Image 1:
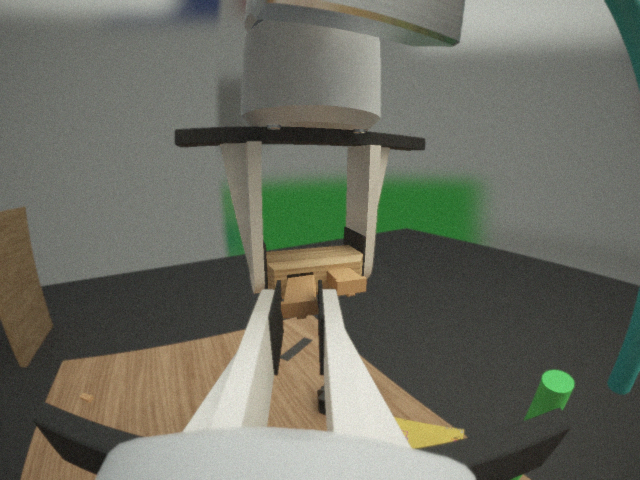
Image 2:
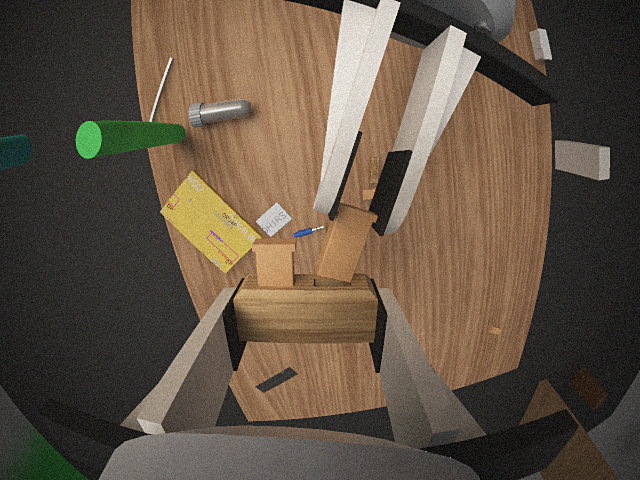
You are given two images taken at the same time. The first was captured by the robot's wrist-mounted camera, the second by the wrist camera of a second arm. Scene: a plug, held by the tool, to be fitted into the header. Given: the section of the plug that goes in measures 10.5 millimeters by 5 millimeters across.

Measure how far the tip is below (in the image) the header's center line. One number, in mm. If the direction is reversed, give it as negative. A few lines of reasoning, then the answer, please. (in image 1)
Tip at (301, 281), header at (300, 279)
Gap along the axis ≈ 1.9 mm
Pushed straight in, it lands at (300, 280)
Its miss has a component of 0.4 px down in the image
Scale that way ≈ 2.33 px/mm
Offset = 0.4 / 2.33 = 0.2 mm
=> +0.2

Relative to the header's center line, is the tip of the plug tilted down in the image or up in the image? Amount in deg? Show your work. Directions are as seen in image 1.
Tip at (301, 281)
20 mm back along its center line: (299, 307)
If it were straight, that would be at (318, 304)
The difference has a component of 1.9 px down in the image
At about 2.67 px/mm, that's 1.9 / 2.67 = 0.7 mm
Its back end leans asin(0.7 / 20) = 2° that way, so its tip points up in the image
=> 2° up

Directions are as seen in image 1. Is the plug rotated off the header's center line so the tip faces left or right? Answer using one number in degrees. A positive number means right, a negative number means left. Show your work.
Tip at (301, 281)
20 mm back along its center line: (299, 307)
If it were straight, that would be at (318, 304)
The difference has a component of 17.9 px left
At about 2.94 px/mm, that's 17.9 / 2.94 = 6.1 mm
Its back end leans asin(6.1 / 20) = 18° that way, so its tip points right
=> +18

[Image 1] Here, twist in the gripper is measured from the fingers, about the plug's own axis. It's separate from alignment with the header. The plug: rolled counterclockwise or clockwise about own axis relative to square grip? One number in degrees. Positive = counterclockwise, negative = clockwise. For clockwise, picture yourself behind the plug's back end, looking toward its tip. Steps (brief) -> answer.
Across its tip, its midline runs from (288, 283) to (315, 280)
Square in the fingers, that would run from (288, 281) to (315, 281)
So it's rolled about 9° counterclockwise
=> +9

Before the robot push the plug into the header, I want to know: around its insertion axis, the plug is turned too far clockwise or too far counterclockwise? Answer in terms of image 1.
Too far counterclockwise

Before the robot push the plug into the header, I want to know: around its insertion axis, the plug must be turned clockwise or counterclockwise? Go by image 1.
Clockwise
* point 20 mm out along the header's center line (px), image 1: (316, 301)
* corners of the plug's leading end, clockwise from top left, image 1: (287, 278), (314, 274), (316, 285), (289, 289)
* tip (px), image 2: (332, 276)
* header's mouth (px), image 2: (332, 282)
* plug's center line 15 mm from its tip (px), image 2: (349, 228)
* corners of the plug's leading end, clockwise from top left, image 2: (314, 269), (346, 276), (350, 283), (316, 276)
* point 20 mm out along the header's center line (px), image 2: (333, 216)
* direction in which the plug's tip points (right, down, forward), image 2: [-0.30, 0.92, 0.24]
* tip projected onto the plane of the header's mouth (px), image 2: (332, 282)
